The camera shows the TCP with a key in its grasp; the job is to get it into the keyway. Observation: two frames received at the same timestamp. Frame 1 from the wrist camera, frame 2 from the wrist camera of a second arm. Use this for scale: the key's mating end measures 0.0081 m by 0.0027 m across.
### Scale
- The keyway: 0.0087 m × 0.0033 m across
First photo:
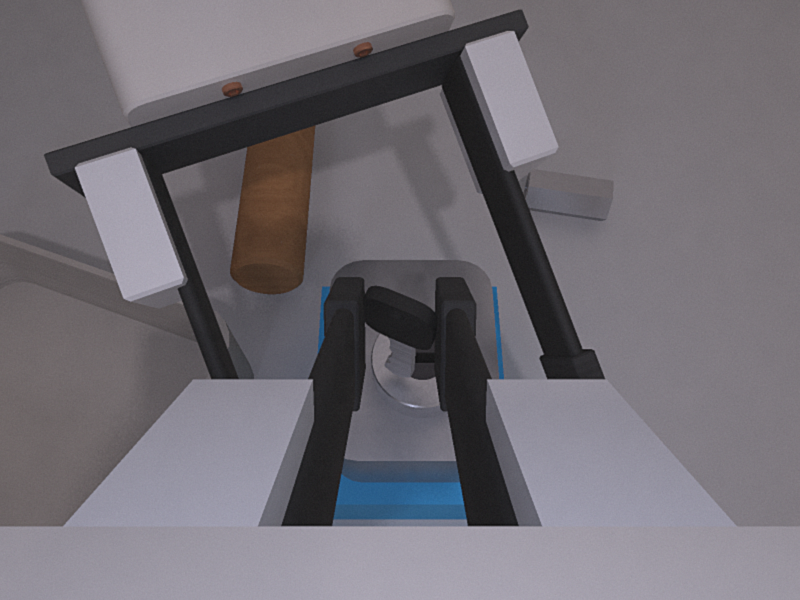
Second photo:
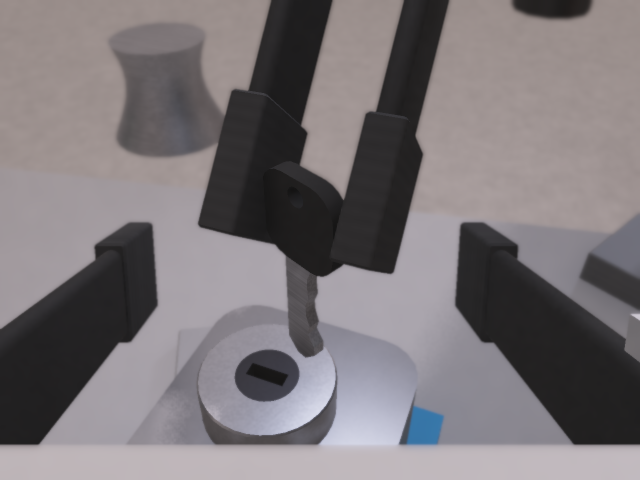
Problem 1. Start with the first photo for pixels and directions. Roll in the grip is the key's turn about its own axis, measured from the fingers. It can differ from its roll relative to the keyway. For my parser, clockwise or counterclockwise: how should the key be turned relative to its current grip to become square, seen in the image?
counterclockwise
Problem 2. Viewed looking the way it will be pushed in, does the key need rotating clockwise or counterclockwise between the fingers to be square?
counterclockwise
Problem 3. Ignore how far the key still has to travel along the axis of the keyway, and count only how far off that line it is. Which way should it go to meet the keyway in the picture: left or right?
Right
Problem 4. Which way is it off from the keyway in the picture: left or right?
Left
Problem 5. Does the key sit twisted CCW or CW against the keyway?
It sits twisted 25° CW.
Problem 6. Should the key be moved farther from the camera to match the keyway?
Yes
